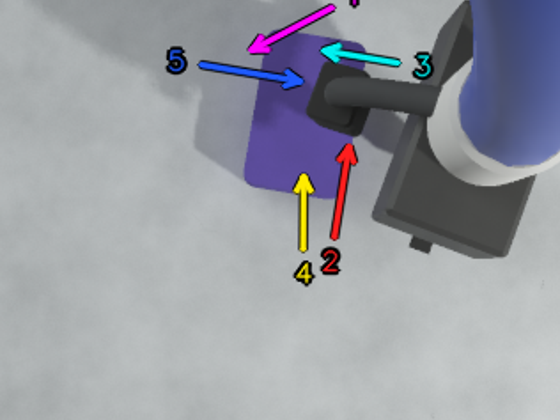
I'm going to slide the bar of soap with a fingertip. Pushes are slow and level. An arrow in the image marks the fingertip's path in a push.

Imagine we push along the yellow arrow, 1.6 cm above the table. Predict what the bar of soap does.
It slides along with almost no turn.
